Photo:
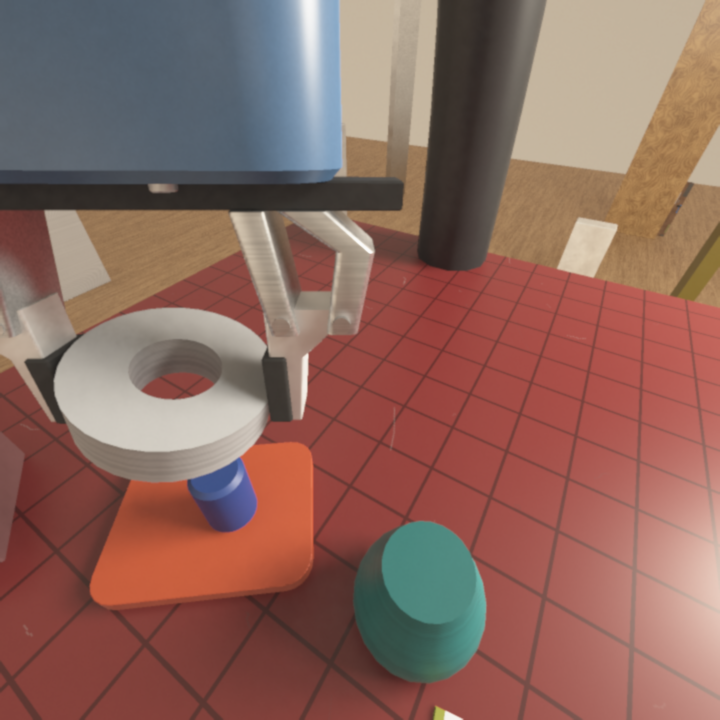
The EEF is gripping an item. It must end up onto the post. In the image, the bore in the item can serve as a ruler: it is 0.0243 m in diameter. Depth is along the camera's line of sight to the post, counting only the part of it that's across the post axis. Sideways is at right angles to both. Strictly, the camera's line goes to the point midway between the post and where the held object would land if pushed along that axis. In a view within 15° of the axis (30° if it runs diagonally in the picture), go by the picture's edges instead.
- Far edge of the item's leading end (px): (155, 343)
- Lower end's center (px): (180, 400)
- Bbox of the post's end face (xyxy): [190, 452, 238, 492]
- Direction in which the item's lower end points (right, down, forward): [-0.28, 0.70, 0.65]
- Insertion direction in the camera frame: [-0.01, 0.74, 0.67]

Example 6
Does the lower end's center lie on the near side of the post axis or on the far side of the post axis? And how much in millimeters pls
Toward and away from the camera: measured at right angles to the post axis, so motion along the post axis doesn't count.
Far side, 0.3 mm
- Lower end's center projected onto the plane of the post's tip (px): (214, 470)
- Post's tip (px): (214, 471)

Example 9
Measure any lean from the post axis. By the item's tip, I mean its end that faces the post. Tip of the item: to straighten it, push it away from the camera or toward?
Toward
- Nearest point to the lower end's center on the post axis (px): (180, 401)
